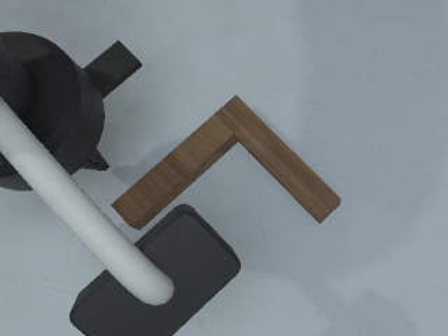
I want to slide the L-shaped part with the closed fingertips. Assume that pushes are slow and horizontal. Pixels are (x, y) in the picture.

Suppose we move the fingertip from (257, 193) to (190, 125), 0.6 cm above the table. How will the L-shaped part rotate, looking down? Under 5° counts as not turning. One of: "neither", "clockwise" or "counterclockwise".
neither
